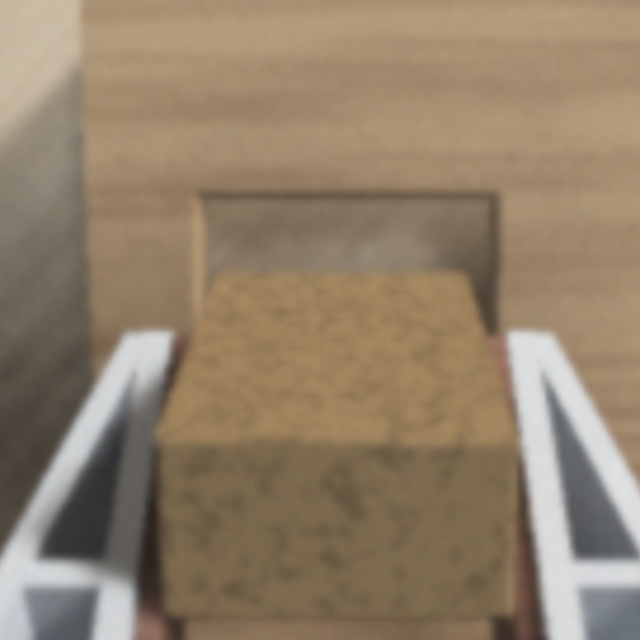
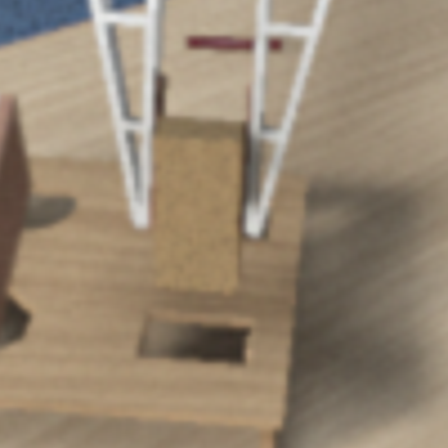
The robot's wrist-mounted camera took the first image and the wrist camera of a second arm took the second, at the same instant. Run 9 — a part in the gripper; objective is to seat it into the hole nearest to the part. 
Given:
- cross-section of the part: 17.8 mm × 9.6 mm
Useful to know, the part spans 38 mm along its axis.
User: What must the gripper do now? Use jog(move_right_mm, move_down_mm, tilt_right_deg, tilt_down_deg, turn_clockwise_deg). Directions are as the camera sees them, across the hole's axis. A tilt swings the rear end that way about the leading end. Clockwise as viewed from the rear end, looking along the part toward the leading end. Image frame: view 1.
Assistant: jog(0.5, 1.1, 0, 0, 0)
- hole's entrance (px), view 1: (346, 294)
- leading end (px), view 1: (340, 336)
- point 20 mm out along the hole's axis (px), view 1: (347, 360)
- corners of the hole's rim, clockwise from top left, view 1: (201, 201), (492, 202), (487, 386), (205, 386)
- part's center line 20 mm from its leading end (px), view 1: (339, 421)
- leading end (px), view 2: (198, 277)
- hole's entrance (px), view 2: (196, 337)
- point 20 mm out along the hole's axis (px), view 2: (196, 265)
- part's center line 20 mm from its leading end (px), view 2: (199, 201)
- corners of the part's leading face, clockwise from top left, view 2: (161, 262), (240, 268), (236, 293), (155, 287)
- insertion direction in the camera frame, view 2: [-0.05, 0.84, 0.54]
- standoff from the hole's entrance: 18 mm
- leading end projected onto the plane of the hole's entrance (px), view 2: (197, 340)
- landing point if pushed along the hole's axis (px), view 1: (341, 282)

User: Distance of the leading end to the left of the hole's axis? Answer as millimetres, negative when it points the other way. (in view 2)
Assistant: 0
